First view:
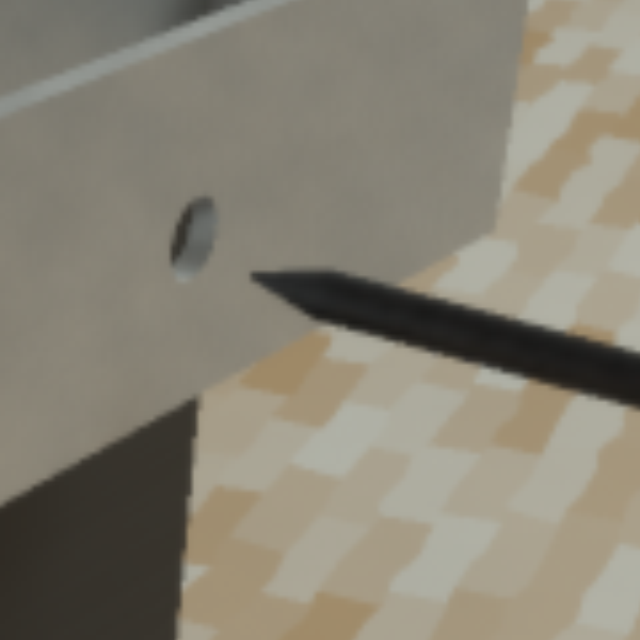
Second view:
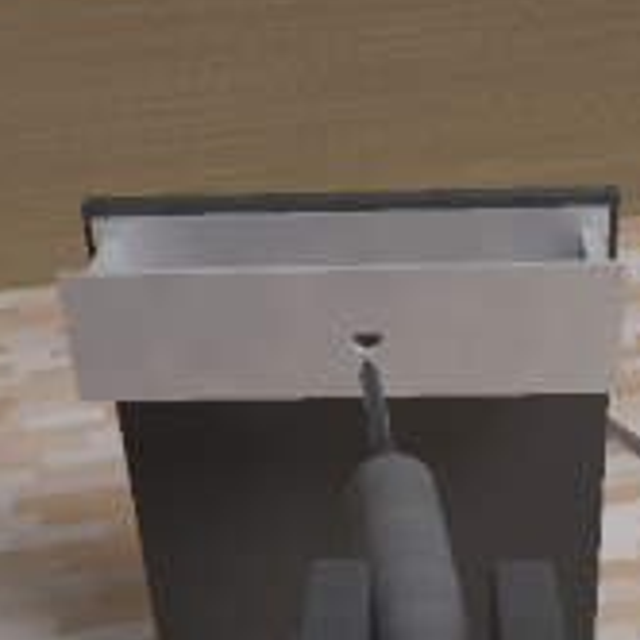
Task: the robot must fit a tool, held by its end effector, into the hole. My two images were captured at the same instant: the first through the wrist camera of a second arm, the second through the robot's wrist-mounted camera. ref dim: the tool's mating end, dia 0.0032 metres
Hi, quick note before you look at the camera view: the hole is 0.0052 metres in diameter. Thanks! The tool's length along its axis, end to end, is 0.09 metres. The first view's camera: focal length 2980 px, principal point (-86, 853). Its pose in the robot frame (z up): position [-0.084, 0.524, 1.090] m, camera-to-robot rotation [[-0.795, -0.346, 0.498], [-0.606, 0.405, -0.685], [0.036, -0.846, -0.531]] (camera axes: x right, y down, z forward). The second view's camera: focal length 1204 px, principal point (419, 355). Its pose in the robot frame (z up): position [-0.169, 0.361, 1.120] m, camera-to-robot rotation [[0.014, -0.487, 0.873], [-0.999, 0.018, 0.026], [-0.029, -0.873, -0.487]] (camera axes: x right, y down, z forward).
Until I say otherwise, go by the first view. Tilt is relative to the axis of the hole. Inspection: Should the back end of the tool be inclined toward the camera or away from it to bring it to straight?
The back end should be inclined 9° toward the camera.
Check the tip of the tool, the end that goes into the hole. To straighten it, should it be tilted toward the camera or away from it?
Away from it
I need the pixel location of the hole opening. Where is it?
(194, 238)
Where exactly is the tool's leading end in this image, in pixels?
(251, 275)
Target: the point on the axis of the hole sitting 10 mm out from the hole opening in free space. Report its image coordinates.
(336, 279)
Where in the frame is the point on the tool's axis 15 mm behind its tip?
(486, 339)
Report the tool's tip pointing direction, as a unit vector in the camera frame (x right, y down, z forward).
[-0.87, -0.32, 0.37]
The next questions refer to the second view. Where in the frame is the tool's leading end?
(366, 359)
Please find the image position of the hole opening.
(366, 339)
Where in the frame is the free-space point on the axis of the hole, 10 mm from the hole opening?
(363, 369)
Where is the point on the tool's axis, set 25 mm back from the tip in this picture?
(383, 449)
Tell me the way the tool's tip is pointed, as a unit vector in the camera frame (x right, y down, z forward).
[-0.14, -0.52, 0.84]
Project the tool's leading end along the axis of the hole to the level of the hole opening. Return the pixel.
(367, 346)
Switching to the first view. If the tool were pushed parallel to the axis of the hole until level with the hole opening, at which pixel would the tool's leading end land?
(193, 258)
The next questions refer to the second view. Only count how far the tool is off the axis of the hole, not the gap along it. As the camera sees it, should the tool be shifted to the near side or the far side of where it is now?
the near side
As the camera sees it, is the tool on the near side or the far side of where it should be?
the far side
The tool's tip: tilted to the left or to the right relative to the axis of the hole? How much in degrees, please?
9 degrees left
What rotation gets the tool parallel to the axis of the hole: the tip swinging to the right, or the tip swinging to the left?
right
